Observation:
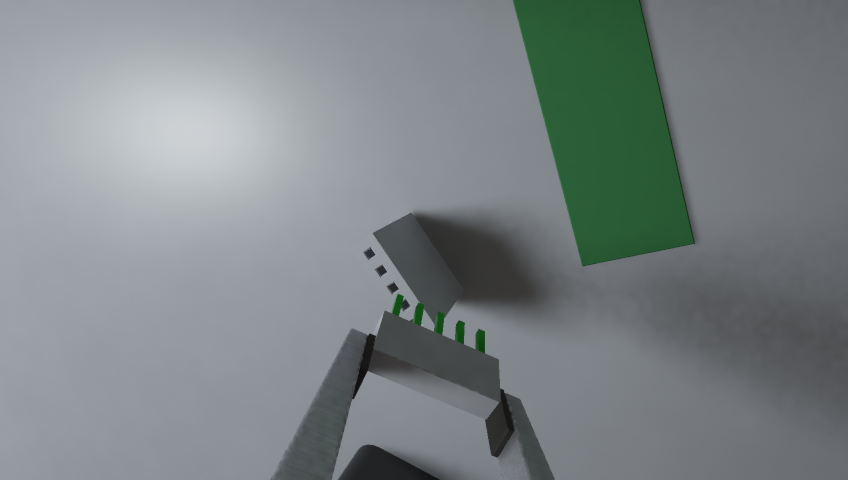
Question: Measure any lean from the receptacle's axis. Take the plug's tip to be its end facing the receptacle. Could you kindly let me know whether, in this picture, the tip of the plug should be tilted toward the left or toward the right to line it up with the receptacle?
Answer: The tip should be tilted toward the right.
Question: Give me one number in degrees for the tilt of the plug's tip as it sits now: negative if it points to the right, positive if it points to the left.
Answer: +11°
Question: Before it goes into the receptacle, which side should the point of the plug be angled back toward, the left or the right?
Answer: It should be angled back toward the right.
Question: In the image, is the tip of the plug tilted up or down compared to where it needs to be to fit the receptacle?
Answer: up
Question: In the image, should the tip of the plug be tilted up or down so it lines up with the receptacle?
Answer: down
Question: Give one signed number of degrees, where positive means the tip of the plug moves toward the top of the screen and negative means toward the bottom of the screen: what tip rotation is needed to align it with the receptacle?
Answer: -14
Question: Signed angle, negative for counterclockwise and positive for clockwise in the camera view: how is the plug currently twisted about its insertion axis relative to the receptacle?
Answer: -27°
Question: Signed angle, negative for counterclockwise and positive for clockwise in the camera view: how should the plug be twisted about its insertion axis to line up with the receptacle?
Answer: 27°
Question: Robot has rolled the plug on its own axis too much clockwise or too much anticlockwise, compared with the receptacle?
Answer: anticlockwise
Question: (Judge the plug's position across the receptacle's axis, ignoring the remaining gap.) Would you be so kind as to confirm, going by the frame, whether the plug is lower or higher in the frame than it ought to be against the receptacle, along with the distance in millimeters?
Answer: Lower, 5.1 mm
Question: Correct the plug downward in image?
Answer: No
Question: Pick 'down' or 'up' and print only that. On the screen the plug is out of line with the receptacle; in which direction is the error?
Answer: down
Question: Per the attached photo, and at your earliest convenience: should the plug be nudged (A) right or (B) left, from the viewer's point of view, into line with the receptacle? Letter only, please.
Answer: B
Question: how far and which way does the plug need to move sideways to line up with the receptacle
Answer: 21.0 mm left
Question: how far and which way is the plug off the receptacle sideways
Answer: 21.0 mm right
